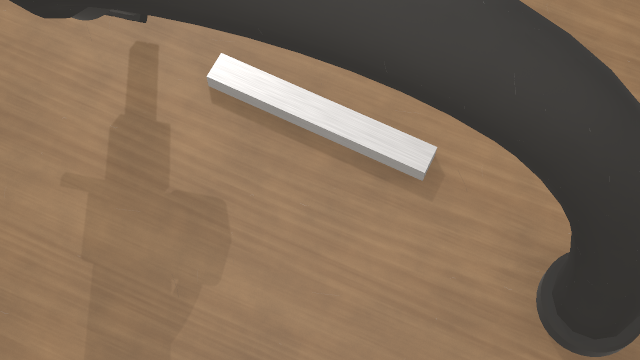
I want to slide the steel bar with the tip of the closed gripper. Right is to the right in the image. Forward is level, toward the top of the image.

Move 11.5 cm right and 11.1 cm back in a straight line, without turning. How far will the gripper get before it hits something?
All the way
